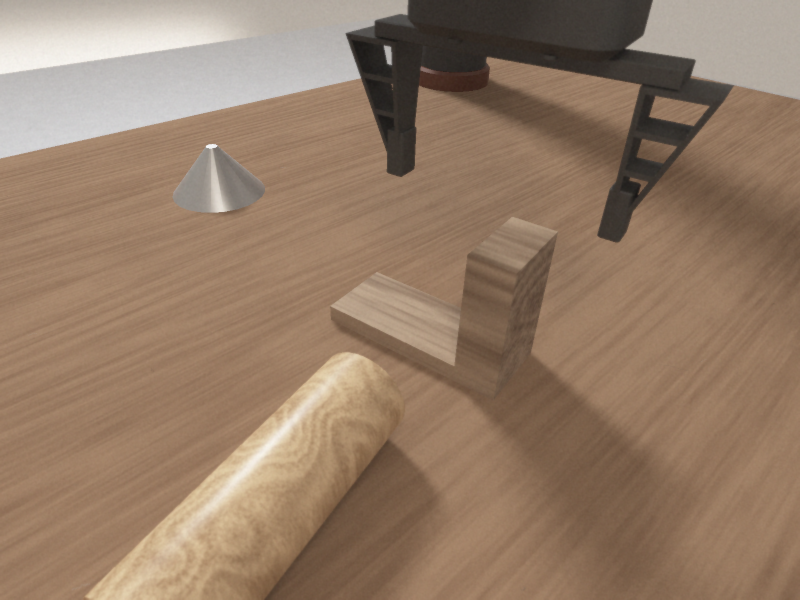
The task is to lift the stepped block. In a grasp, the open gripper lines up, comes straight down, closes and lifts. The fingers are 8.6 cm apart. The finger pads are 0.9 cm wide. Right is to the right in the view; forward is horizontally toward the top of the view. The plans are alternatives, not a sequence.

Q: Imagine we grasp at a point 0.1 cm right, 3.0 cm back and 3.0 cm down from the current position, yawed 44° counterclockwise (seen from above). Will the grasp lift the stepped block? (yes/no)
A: no

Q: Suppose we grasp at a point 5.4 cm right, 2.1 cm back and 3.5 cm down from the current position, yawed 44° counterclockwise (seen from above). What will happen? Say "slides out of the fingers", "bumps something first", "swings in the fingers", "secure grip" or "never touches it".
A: bumps something first

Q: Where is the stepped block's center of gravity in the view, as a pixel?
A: (471, 313)
